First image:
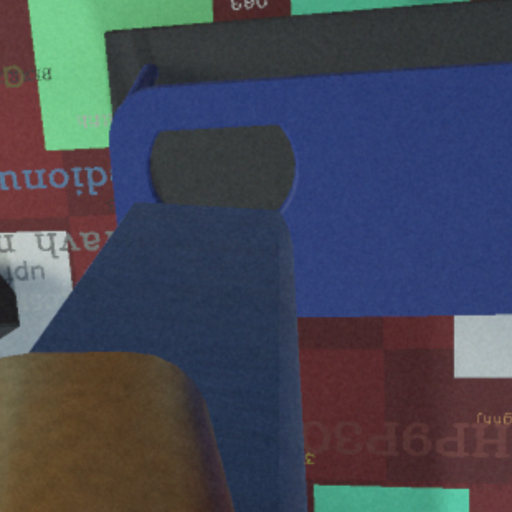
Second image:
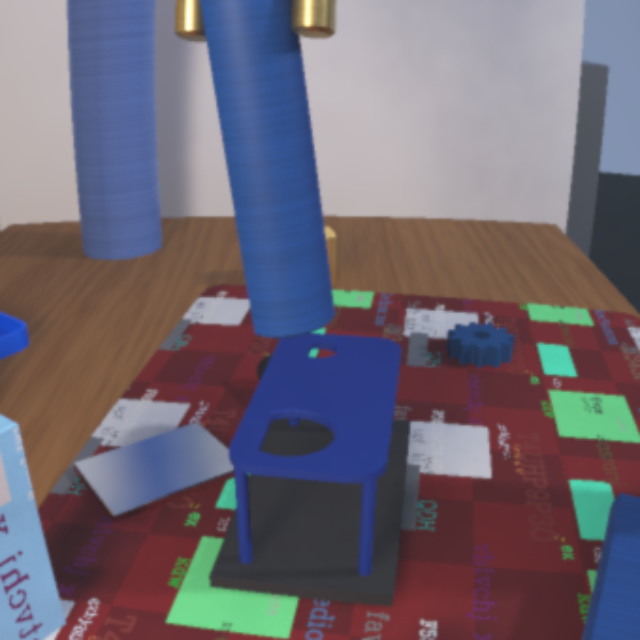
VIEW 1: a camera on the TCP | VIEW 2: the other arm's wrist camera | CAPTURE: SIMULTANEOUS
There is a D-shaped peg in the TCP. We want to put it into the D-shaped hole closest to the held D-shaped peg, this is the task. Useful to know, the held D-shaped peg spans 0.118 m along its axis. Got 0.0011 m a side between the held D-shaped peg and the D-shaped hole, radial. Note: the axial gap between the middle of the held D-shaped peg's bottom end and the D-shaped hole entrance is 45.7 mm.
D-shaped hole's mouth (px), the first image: (221, 170)
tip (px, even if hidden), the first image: (204, 252)
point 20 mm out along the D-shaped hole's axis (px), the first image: (219, 199)
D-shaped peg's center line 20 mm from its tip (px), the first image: (194, 287)
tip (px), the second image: (290, 320)
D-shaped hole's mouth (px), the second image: (290, 431)
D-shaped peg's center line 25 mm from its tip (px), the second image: (280, 252)
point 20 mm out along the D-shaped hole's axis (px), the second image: (289, 384)
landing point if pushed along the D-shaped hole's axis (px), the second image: (292, 434)
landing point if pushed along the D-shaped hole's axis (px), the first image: (212, 174)
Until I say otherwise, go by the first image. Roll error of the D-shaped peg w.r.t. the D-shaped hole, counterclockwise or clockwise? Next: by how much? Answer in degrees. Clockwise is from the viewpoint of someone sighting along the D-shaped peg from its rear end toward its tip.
clockwise, 5°
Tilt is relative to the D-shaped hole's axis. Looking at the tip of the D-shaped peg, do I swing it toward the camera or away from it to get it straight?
Toward
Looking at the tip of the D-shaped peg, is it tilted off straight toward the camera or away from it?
Away
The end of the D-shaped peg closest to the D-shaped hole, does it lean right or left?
It leans right.
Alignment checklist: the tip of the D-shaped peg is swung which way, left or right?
right
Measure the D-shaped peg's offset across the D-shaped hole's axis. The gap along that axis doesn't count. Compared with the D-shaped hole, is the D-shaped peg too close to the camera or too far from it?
Too far
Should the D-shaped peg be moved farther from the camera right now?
No
